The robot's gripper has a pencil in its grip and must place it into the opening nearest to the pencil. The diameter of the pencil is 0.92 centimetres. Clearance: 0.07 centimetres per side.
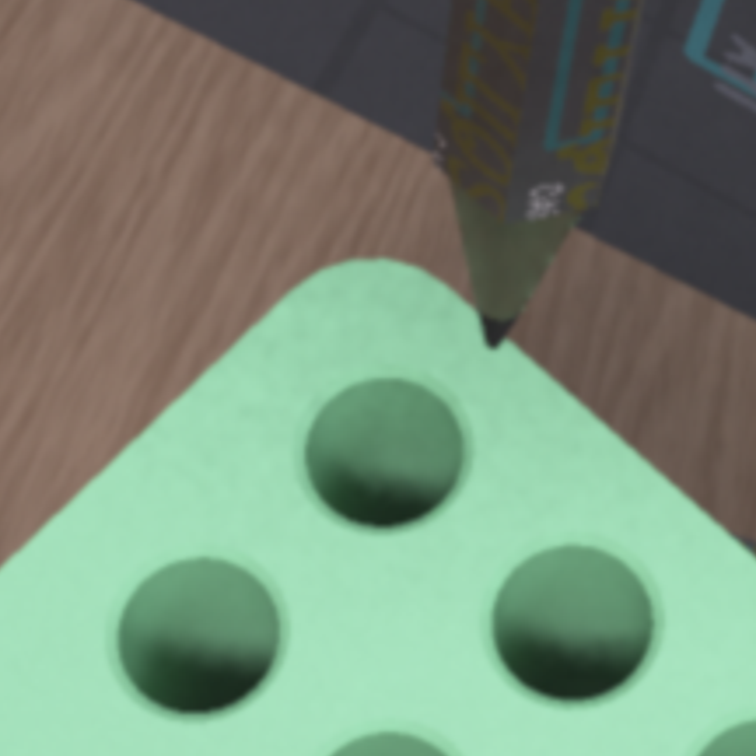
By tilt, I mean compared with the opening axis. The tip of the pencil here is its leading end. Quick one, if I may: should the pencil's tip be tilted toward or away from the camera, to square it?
Away
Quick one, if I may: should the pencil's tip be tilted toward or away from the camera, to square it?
Away
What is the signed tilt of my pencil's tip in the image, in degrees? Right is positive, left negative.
-8°
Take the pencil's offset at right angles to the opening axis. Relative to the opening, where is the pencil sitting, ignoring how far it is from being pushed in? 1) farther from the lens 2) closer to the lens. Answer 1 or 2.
1
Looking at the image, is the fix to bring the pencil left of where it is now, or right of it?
The fix is to bring it right.
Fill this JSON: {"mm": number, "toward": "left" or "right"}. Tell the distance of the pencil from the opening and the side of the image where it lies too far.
{"mm": 3.1, "toward": "left"}
